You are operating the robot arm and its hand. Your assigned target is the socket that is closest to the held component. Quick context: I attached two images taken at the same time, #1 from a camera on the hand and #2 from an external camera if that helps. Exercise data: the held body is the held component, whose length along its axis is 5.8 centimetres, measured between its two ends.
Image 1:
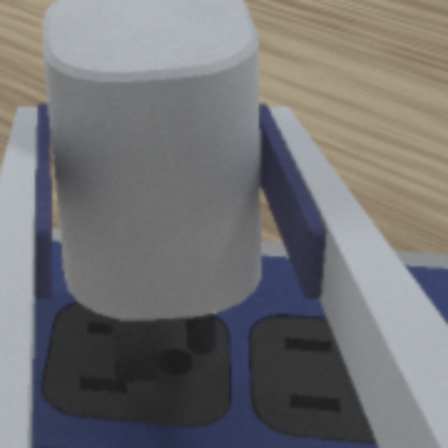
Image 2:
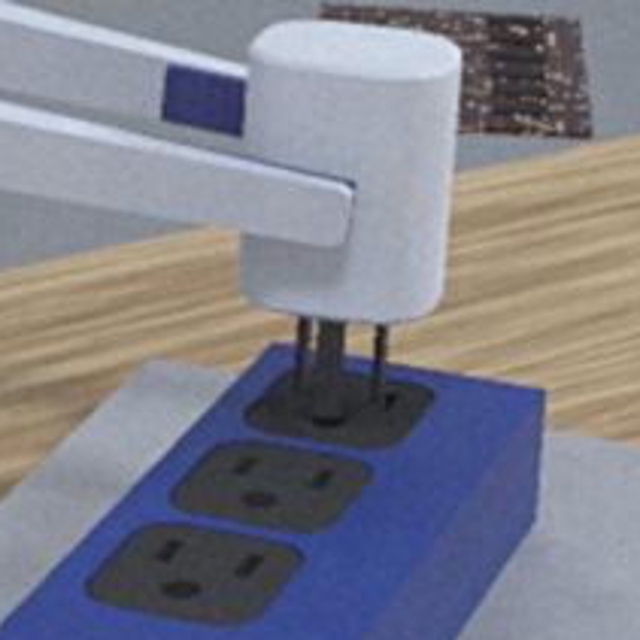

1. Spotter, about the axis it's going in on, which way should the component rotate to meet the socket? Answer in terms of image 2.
Clockwise

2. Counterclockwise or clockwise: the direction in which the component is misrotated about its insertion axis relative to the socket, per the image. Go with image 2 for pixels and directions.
counterclockwise

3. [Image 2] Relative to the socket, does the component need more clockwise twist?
Yes.

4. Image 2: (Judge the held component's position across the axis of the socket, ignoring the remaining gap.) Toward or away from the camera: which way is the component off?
Toward the camera

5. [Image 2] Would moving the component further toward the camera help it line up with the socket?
No

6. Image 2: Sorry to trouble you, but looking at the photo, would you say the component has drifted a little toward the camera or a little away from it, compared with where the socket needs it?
toward

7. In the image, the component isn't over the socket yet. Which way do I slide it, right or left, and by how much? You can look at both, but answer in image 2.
Right, 1.2 mm

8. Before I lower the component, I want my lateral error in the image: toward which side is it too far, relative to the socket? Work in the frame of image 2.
The left.

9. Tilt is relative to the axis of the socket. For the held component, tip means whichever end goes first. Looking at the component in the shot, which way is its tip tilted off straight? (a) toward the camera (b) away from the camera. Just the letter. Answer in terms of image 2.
a
